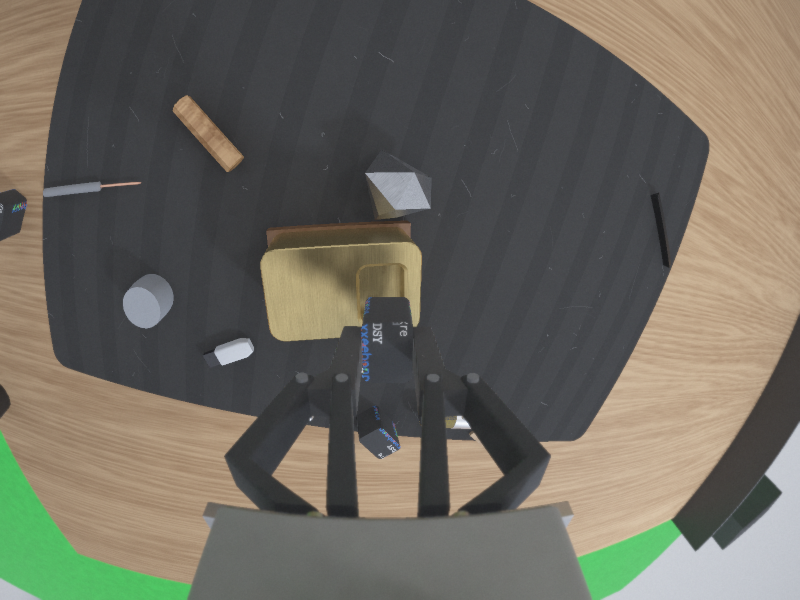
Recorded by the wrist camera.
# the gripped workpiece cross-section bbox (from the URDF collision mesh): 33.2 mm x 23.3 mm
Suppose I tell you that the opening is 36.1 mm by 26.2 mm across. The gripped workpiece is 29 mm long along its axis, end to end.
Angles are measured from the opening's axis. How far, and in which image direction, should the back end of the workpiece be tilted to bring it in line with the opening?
8.4° to the right

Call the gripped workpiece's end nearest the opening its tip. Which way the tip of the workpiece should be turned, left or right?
It should be turned to the left.

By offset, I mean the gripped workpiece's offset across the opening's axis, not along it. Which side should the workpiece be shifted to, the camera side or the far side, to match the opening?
The camera side, 6.9 mm.

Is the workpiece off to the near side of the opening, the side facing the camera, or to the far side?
far

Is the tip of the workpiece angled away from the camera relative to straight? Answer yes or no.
yes

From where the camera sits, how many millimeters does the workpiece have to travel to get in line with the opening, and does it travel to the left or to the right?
2.8 mm, to the right
